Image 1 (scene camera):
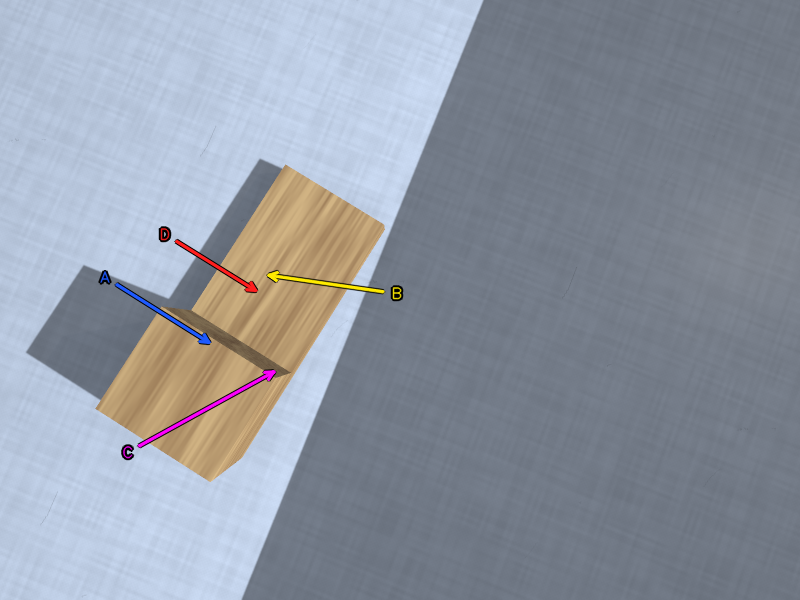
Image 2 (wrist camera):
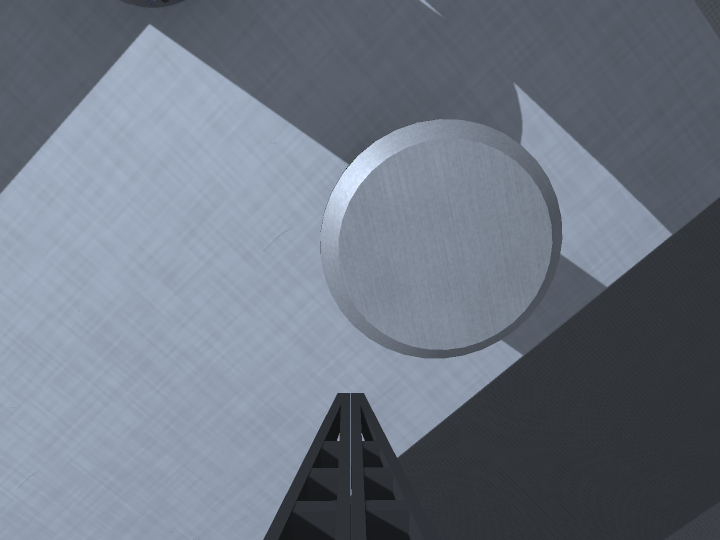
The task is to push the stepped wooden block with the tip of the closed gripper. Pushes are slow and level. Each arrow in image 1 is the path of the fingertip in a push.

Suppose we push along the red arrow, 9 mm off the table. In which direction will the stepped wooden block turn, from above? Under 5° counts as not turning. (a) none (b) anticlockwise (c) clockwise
c

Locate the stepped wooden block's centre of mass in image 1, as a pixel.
[234, 347]
